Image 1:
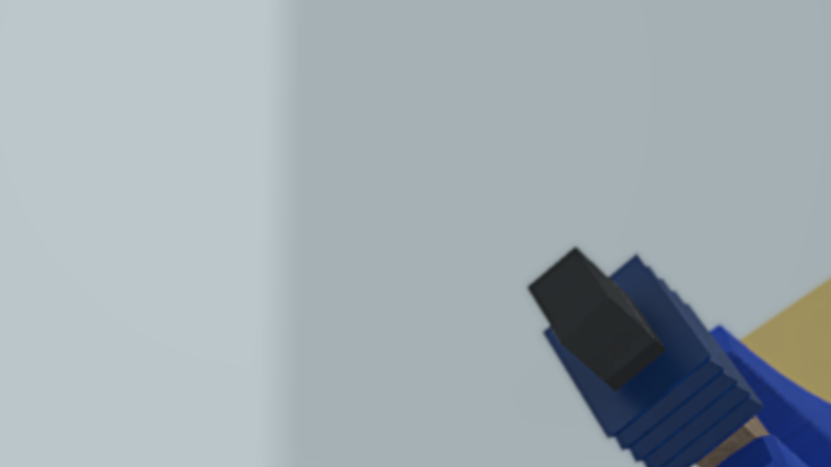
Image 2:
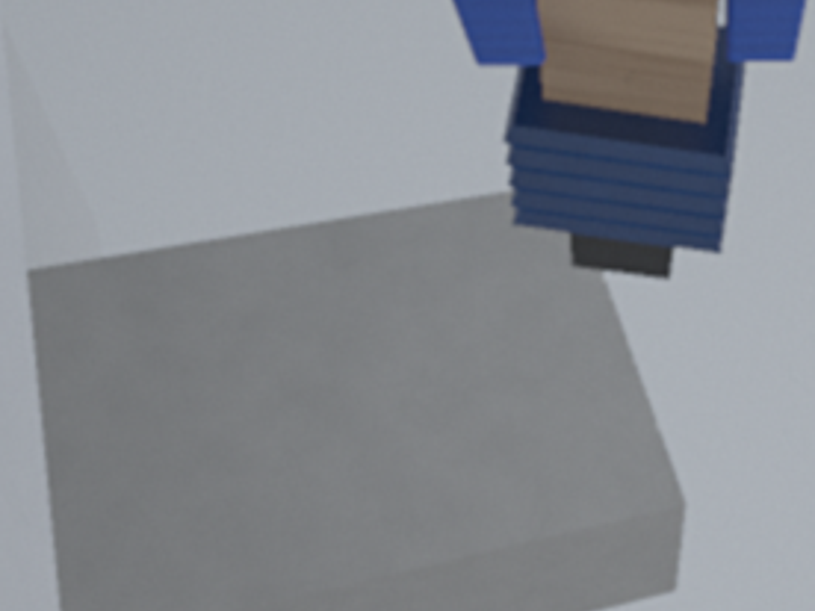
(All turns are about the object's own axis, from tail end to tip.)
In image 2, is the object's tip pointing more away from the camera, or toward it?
away

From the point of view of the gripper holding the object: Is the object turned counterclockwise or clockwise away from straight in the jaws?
clockwise

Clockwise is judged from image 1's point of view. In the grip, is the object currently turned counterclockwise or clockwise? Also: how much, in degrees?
7.7° counterclockwise
